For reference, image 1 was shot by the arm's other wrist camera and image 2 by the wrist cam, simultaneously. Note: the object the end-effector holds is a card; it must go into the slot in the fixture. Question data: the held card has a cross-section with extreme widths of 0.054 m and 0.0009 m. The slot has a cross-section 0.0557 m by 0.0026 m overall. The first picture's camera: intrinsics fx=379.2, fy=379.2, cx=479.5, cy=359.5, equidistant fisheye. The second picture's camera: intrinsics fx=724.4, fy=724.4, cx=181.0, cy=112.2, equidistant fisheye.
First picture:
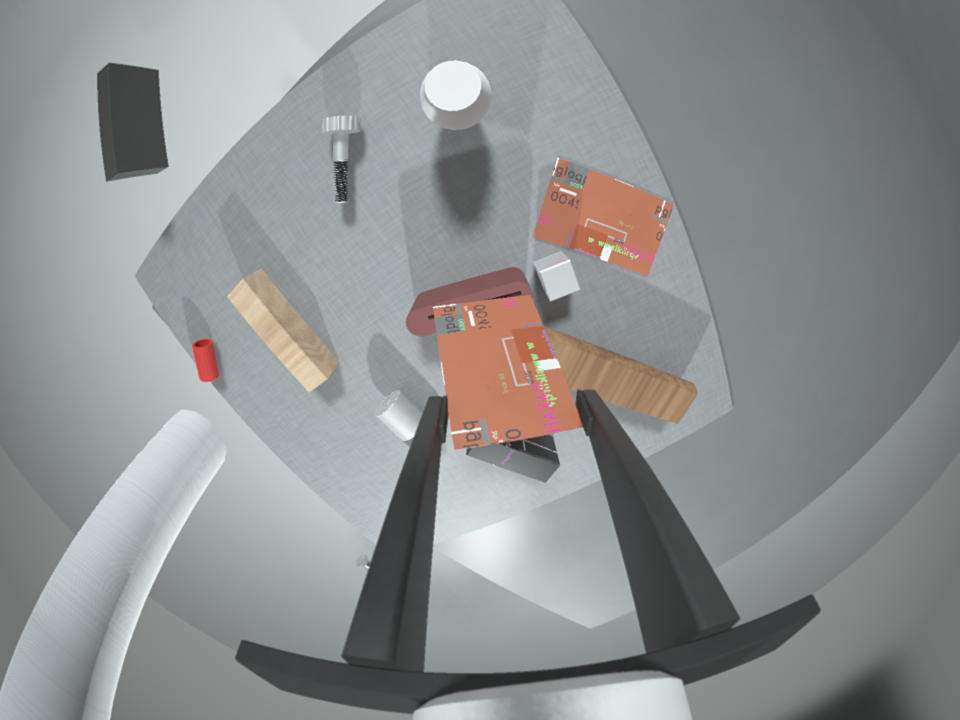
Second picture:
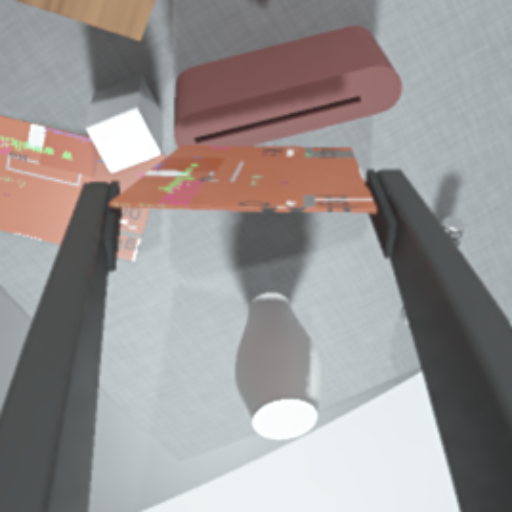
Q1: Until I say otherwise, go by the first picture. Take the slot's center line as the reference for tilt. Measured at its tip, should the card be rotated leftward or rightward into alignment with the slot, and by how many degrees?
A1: Rightward, 10°

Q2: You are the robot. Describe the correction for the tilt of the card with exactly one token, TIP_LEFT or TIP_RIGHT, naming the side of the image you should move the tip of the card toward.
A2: TIP_RIGHT

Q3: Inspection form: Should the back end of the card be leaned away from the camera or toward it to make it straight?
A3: The back end should be leaned 22° toward the camera.

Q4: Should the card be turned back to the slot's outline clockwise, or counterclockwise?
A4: counterclockwise

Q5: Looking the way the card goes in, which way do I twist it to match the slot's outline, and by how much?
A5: Counterclockwise, 14°

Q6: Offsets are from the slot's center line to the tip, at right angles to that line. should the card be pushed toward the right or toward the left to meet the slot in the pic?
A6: toward the left

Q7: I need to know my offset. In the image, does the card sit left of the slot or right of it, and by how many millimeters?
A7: Right of it, 4.6 mm

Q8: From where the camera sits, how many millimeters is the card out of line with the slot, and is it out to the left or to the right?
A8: 4.6 mm, to the right

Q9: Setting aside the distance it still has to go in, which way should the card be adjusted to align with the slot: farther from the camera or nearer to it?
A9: Farther

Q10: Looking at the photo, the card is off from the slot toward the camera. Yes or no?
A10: Yes
